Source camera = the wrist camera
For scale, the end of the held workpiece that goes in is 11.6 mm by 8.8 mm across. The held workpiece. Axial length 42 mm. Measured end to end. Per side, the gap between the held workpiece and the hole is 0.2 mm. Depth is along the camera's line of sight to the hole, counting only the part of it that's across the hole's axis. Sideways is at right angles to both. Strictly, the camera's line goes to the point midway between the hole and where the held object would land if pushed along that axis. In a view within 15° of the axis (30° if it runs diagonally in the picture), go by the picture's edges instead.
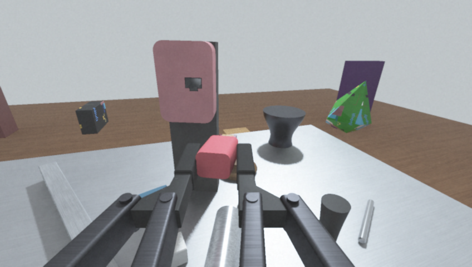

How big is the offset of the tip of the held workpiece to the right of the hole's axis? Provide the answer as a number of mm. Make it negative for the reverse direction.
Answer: 42.2

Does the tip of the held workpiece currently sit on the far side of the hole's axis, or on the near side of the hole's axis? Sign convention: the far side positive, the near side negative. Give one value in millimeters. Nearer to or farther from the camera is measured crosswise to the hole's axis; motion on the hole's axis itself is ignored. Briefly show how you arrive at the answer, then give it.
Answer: Leading end at (228, 138), hole at (193, 83)
Gap along the axis ≈ 32.7 mm
Pushed straight in, it lands at (231, 122)
Its miss has a component of 14.8 px to the far side
Scale that way ≈ 1.18 px/mm
Offset = 14.8 / 1.18 = 12.5 mm
Answer: 12.5
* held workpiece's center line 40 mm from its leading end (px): (213, 164)
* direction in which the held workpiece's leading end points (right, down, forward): [0.15, -0.30, 0.94]
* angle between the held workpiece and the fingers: 11 deg
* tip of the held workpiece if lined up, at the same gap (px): (181, 91)
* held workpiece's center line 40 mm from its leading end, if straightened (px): (222, 170)
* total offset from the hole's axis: 44.0 mm
